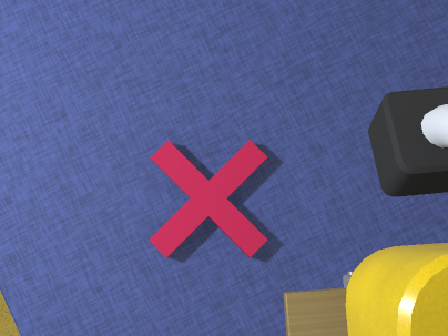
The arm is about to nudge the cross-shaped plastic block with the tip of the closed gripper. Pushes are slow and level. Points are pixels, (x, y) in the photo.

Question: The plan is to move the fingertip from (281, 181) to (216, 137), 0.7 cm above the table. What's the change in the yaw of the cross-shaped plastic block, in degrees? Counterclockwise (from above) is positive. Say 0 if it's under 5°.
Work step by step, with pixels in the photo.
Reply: In the photo, it goes mostly left.
The center of mass is at (208, 198).
The push's line passes above the center of mass.
Pushing left, above the center of mass, turns it counterclockwise.
Answer: 40
